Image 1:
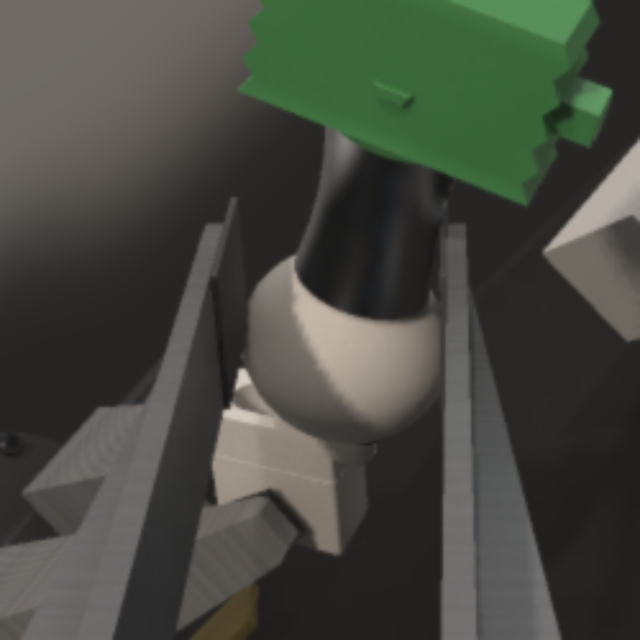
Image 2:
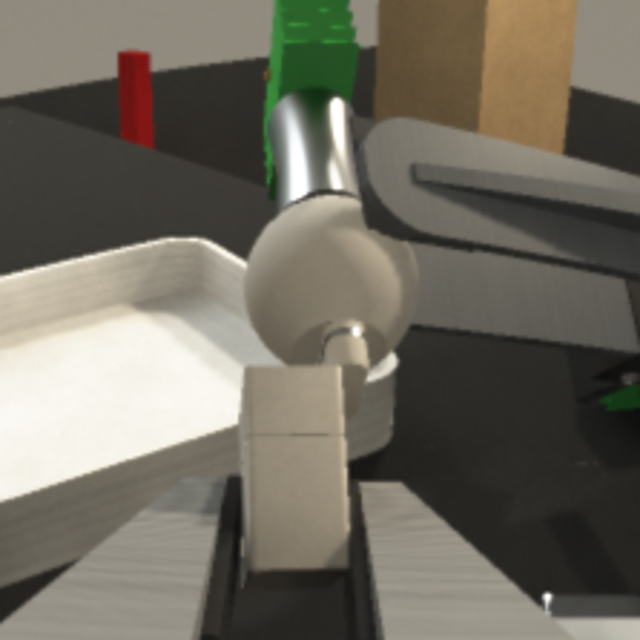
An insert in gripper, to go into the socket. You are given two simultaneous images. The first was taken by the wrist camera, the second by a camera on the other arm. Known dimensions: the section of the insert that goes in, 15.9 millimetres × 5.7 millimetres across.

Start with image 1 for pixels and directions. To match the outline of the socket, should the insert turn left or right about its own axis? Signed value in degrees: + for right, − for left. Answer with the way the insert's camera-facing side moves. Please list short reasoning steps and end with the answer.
Across its tip, its midline runs from (277, 420) to (369, 459)
Matched to the socket, that would run from (277, 419) to (369, 460)
So it's rolled about 0°
=> 0
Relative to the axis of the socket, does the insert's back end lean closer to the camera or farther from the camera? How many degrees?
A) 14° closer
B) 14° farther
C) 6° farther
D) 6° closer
D
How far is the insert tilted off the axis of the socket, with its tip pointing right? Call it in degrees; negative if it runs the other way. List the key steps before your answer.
Tip at (323, 439)
50 mm back along its center line: (388, 167)
If it were straight, that would be at (296, 144)
The difference has a component of 88.3 px right
At about 7.91 px/mm, that's 88.3 / 7.91 = 11.2 mm
Its back end leans asin(11.2 / 50) = 13° that way, so its tip points left
=> -13
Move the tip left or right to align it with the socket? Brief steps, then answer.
Tip at (323, 439), socket at (282, 403)
Gap along the axis ≈ 3.8 mm
Pushed straight in, it lands at (325, 459)
Its miss has a component of 37.0 px right
Scale that way ≈ 6.67 px/mm
Offset = 37.0 / 6.67 = 5.5 mm
=> Left
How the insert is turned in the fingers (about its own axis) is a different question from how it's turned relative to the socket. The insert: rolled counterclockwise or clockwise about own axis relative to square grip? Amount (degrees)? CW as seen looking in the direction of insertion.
Clockwise, 20°
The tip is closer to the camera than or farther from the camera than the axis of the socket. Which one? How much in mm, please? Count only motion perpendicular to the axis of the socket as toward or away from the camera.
Closer, 13.7 mm
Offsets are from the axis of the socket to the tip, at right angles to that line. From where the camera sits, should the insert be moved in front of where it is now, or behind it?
behind
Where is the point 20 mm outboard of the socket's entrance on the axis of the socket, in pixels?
(270, 299)
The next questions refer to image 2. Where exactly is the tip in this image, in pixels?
(344, 393)
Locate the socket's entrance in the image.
(285, 394)
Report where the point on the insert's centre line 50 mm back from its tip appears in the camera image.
(314, 152)
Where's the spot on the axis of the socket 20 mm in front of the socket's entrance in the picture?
(280, 254)
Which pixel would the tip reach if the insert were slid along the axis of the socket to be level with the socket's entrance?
(345, 419)
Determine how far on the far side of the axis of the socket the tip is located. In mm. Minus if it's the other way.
12.6
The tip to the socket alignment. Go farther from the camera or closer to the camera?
Closer
